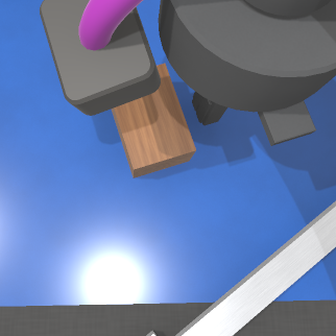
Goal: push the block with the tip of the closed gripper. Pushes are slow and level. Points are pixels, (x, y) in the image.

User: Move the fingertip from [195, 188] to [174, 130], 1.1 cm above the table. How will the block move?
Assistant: It slides, and turns counterclockwise by about 20° (seen from above).
